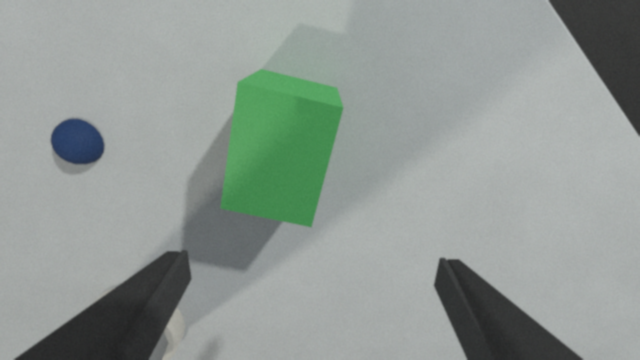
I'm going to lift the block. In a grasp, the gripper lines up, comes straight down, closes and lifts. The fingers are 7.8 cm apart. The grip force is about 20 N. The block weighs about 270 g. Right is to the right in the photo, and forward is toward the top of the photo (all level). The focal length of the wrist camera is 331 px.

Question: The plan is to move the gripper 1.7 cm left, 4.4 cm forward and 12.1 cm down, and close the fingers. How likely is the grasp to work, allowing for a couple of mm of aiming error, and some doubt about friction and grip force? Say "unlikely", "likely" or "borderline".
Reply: borderline

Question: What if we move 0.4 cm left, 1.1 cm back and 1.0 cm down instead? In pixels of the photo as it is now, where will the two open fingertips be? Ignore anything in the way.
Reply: [194, 271] and [411, 277]

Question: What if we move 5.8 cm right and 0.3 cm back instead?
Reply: [372, 272] and [614, 278]
